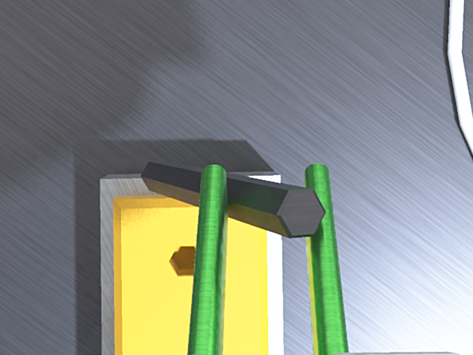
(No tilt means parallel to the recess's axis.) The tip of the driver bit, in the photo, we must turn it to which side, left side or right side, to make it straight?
right
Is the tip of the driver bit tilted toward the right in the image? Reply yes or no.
no
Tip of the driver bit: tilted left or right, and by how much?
Left by 18°
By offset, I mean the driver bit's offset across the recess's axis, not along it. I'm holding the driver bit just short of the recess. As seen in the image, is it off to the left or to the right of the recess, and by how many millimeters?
To the left, 6.0 mm
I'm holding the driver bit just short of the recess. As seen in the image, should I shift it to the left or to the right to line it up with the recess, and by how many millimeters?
To the right, 6.0 mm
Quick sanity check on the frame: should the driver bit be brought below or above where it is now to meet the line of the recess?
Below
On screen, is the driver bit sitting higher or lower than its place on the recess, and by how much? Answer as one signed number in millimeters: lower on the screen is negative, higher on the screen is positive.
+20.2 mm
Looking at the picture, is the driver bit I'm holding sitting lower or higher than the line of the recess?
higher
